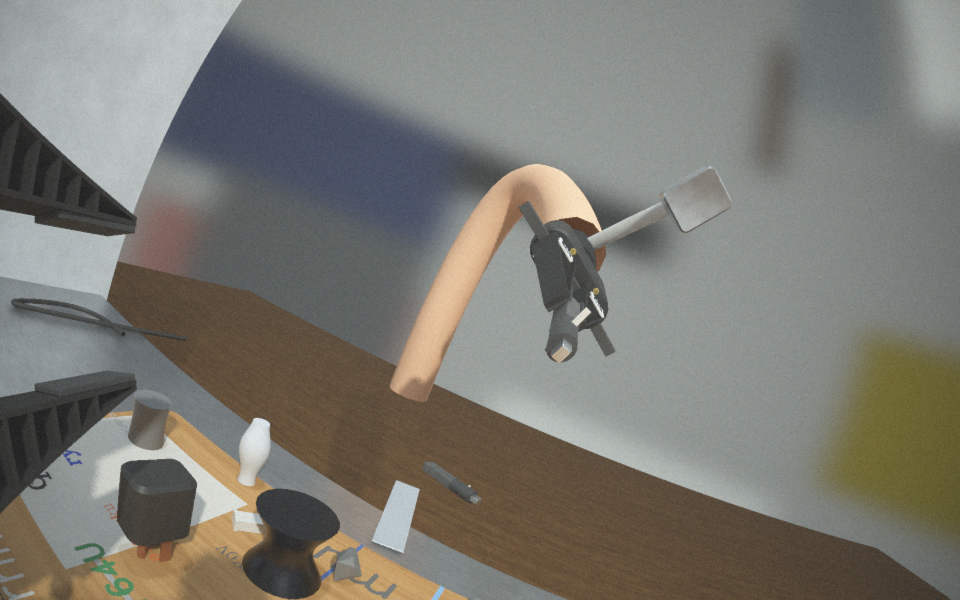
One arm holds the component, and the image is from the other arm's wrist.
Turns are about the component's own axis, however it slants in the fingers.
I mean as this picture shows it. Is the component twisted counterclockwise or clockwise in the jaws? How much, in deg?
17° counterclockwise
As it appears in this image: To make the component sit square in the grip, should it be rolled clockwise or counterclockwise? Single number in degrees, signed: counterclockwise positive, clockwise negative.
-17
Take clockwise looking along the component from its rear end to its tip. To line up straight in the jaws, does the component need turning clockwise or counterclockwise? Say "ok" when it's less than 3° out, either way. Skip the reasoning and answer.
Counterclockwise
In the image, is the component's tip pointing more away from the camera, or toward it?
Toward
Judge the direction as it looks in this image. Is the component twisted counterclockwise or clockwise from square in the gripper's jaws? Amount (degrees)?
17° counterclockwise
